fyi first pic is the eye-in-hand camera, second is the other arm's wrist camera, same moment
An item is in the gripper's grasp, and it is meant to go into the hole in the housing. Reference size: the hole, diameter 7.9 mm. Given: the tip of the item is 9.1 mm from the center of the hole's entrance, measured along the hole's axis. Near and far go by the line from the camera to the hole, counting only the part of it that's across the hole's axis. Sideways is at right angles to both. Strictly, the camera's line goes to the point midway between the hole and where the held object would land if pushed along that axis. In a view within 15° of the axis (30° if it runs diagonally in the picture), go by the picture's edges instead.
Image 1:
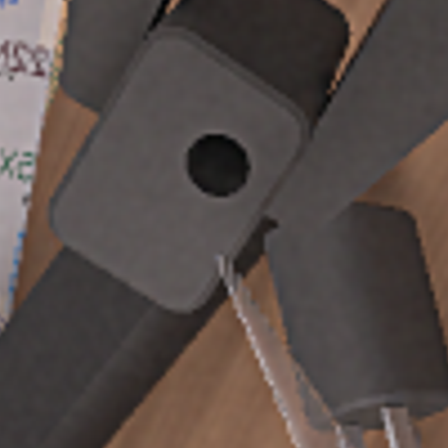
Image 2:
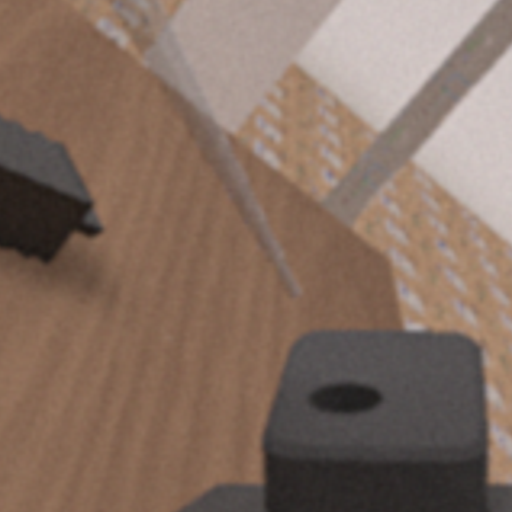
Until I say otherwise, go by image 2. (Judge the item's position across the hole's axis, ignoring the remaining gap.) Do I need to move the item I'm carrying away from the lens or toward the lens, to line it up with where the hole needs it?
I need to move it toward the lens.

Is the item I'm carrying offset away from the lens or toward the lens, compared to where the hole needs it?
It's offset away from the lens.

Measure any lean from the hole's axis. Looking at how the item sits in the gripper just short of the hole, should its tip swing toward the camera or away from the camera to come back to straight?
Its tip should swing 4° toward the camera.

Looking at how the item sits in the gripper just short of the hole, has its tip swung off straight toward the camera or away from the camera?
Its tip has swung 4° away from the camera.

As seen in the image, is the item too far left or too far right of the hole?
Too far left

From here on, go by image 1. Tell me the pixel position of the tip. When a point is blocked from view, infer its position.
[219, 255]

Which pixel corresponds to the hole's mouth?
[217, 165]

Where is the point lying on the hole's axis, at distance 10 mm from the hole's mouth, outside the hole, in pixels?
[203, 191]

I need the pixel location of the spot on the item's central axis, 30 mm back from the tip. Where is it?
[290, 387]

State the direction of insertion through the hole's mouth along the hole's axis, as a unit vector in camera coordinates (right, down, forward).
[0.02, -0.51, 0.86]

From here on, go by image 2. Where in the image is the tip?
[296, 295]

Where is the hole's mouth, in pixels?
[345, 398]

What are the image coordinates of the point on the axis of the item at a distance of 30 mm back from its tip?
[151, 31]

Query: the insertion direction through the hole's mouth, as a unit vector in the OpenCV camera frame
[0.00, 0.90, 0.44]

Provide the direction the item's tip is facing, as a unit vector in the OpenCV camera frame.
[0.41, 0.78, 0.48]

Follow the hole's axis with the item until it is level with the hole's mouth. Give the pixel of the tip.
[299, 373]

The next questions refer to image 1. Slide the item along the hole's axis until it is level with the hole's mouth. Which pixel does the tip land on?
[231, 230]

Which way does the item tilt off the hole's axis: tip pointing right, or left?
Left

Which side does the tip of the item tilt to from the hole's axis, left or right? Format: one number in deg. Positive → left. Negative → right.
24

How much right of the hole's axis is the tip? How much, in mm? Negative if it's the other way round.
5

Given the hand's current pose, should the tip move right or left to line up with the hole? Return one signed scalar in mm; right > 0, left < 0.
-5
